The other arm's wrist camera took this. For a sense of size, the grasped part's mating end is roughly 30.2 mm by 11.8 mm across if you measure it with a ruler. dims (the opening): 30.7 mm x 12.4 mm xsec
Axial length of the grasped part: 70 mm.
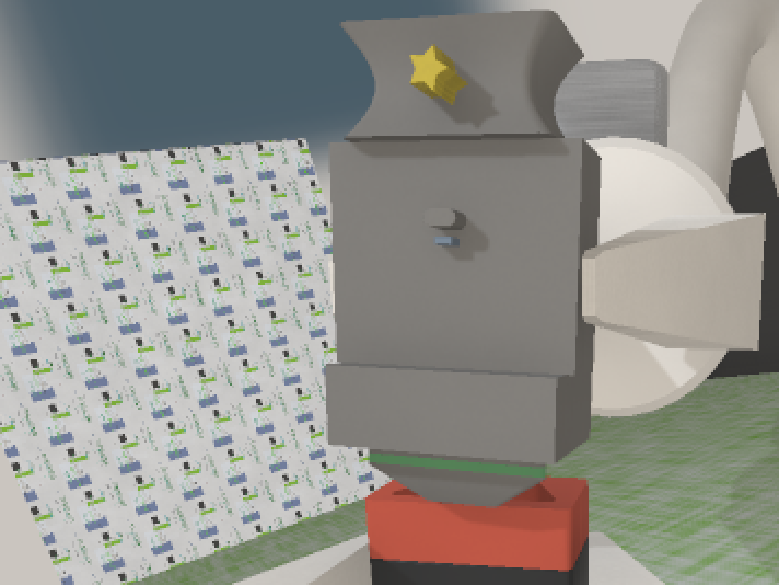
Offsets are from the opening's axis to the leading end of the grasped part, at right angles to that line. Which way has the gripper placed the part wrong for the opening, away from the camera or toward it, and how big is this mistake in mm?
Toward the camera, 12.4 mm.

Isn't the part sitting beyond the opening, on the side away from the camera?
No

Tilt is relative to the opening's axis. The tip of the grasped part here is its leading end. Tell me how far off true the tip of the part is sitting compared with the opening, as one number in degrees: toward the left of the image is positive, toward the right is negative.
3°

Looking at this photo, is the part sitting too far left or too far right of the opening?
It's sitting too far left.

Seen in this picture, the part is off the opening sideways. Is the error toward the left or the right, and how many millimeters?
Toward the left, 2.6 mm

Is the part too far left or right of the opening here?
left

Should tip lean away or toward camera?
away

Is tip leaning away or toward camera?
toward

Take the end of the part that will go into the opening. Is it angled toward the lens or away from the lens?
Toward the lens
